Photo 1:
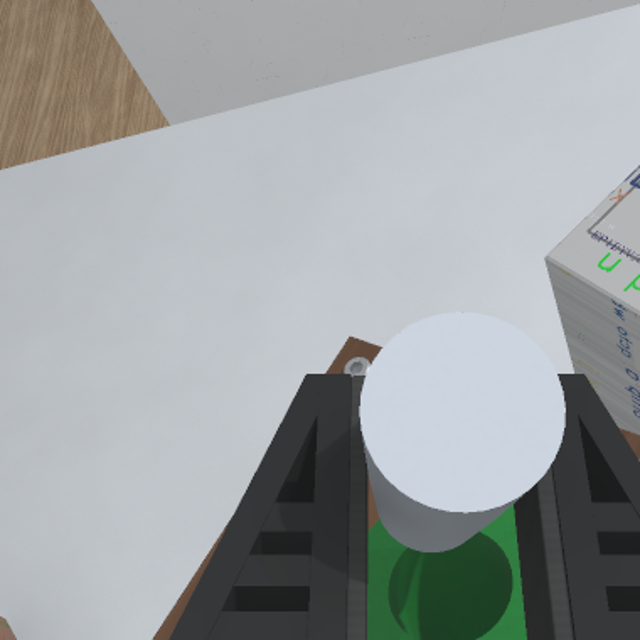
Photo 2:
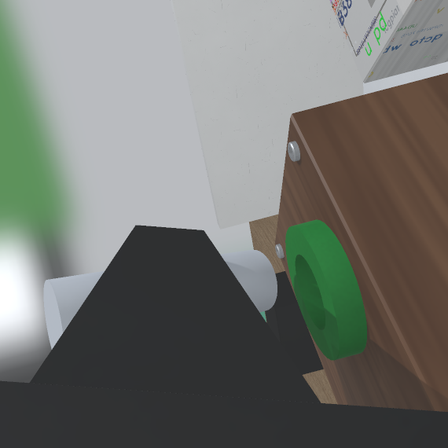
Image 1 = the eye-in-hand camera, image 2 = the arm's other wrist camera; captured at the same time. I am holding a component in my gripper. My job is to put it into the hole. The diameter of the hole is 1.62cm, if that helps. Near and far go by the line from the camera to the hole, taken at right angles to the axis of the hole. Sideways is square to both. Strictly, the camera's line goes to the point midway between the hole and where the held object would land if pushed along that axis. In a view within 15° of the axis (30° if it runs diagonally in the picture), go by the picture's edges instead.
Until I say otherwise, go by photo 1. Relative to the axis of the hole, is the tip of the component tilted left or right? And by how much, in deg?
6.3° left

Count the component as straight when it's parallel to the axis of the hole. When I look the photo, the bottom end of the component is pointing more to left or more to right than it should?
left

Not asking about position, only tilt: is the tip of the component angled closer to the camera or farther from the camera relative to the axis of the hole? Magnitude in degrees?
25.1° farther

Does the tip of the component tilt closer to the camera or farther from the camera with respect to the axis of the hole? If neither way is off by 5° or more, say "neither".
farther

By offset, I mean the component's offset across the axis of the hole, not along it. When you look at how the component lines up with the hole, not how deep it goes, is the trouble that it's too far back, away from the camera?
Yes

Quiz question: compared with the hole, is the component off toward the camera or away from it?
Away from it
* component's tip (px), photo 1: [431, 496]
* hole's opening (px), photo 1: [449, 585]
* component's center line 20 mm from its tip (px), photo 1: [441, 467]
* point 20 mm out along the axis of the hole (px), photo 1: [404, 518]
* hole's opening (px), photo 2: [309, 291]
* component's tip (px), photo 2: [257, 280]
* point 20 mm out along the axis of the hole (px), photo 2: [216, 316]
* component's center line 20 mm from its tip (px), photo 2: [178, 297]
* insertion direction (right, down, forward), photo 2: [0.97, -0.25, 0.01]
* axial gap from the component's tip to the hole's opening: 9 mm
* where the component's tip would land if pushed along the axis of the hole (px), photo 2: [295, 270]
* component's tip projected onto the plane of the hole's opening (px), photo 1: [448, 526]

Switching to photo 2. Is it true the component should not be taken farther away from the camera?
Yes

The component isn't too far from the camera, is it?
Yes, it is.
